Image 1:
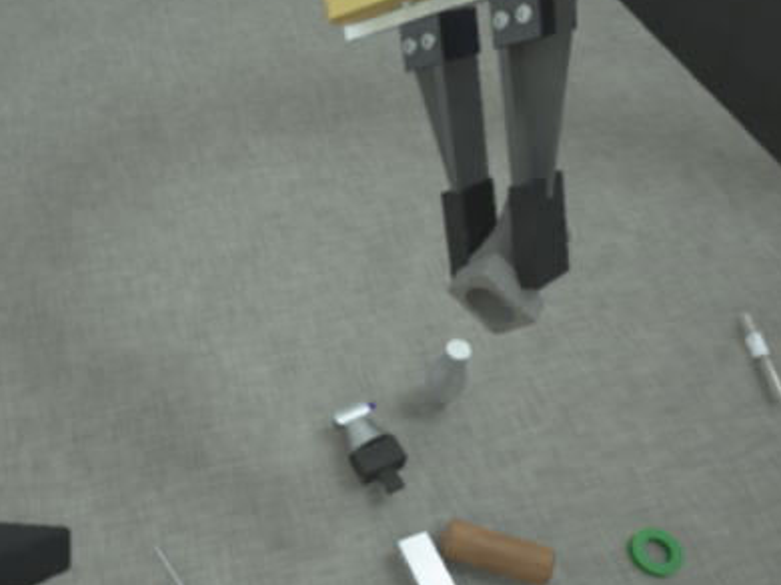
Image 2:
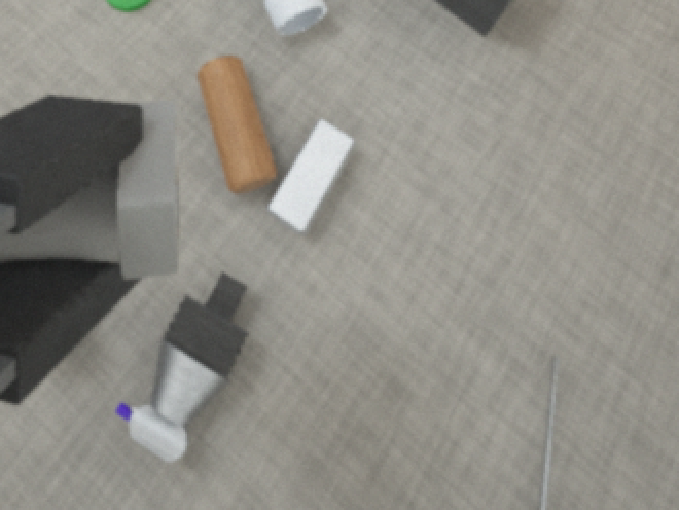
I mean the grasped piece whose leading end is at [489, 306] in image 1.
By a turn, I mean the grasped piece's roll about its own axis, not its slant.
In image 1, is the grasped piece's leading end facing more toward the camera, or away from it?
toward
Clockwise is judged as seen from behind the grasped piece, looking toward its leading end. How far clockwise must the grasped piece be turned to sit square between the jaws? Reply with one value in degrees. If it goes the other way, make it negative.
-24
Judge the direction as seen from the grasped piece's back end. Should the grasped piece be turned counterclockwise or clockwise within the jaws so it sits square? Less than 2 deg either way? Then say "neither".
counterclockwise
